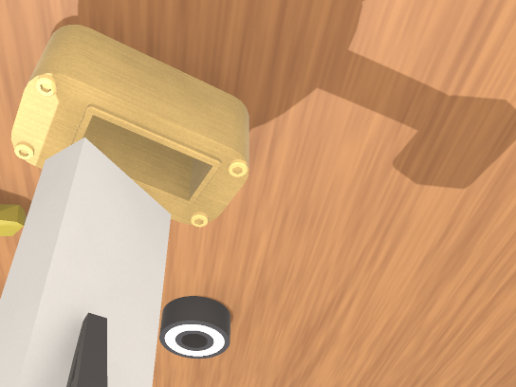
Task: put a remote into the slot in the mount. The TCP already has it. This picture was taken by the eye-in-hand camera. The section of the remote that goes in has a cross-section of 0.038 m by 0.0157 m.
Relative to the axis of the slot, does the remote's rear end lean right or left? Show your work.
Tip at (111, 185)
30 mm back along its center line: (94, 267)
If it were straight, that would be at (92, 262)
The difference has a component of 3.2 px right
At about 3.85 px/mm, that's 3.2 / 3.85 = 0.8 mm
Its rear end leans asin(0.8 / 30) = 2° that way, so its tip points left
Final answer: Right

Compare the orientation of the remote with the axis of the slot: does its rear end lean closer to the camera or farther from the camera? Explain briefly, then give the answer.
If it were straight, the remote would be seen about 44° from end-on
It's seen about 48° from end-on
Its rear end leans 48 - 44 = 4° farther from the camera, so its tip points closer to the camera
Final answer: Farther

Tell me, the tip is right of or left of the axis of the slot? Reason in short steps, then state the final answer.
Tip at (111, 185), slot at (143, 160)
Gap along the axis ≈ 13.3 mm
Pushed straight in, it lands at (119, 156)
Its miss has a component of 25.2 px left
Scale that way ≈ 3.2 px/mm
Offset = 25.2 / 3.2 = 7.9 mm
Final answer: Left

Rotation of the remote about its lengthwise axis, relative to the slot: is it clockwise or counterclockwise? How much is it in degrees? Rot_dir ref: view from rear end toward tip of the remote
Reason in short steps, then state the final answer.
Across its tip, its midline runs from (69, 148) to (149, 217)
Matched to the slot, that would run from (54, 164) to (165, 204)
So it's rolled about 28° clockwise
Final answer: Clockwise, 28°

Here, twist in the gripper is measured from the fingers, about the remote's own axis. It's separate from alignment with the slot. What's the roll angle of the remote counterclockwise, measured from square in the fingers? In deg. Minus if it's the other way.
-28
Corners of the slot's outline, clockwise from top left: (92, 114), (213, 166), (188, 201), (75, 155)
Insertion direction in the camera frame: [0.07, -0.73, 0.68]
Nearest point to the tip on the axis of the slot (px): (138, 189)
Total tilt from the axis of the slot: 4°
